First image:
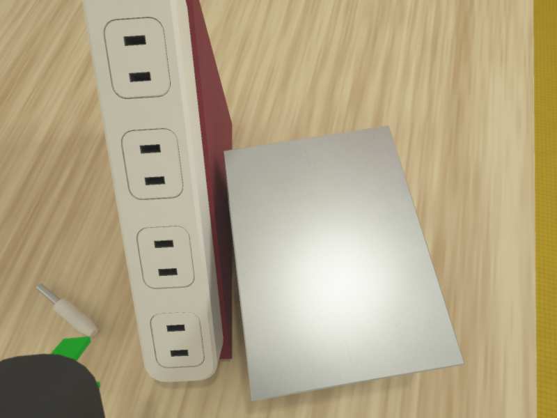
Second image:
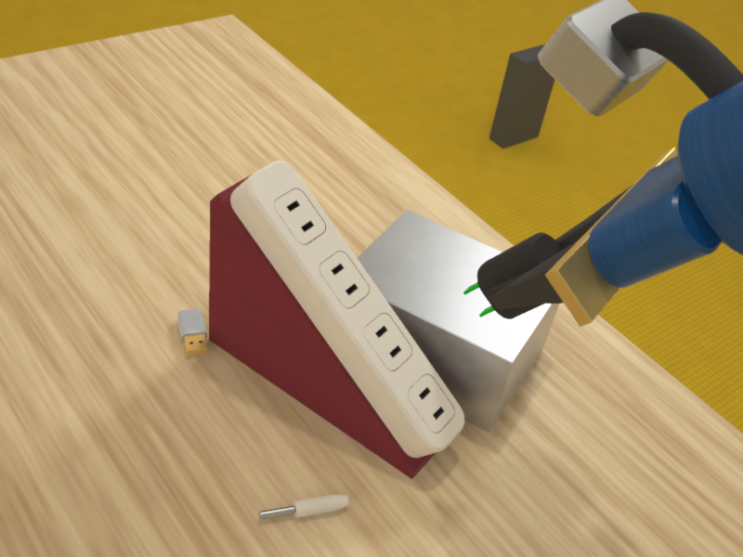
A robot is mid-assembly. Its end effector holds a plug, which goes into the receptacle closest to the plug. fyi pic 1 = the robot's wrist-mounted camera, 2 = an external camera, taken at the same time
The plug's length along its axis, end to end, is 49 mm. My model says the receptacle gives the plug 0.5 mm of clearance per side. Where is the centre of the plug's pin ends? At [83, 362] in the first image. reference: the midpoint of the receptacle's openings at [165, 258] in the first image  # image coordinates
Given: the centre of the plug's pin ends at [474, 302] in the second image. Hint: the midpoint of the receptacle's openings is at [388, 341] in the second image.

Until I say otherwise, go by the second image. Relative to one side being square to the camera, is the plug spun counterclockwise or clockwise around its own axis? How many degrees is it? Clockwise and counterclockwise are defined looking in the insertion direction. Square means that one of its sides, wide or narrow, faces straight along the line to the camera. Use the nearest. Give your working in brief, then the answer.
Across its tip, its midline runs from [465, 289] to [483, 314]
Square to the camera, that would run from [467, 288] to [481, 315]
So it's rolled about 12° counterclockwise
Final answer: Counterclockwise, 12°
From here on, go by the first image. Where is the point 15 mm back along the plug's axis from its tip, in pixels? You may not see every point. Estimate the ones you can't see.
[50, 407]
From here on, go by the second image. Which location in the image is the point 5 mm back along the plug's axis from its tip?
[481, 298]
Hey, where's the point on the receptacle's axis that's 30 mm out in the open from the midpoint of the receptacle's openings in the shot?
[423, 324]
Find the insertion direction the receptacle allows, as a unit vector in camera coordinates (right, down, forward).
[-0.57, 0.33, 0.75]
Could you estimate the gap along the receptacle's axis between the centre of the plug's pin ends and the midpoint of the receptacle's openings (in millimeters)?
67.9 mm
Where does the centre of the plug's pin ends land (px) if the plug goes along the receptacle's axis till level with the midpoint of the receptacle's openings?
[388, 342]
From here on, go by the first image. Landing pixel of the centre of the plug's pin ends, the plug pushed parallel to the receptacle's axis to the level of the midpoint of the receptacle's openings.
[165, 259]
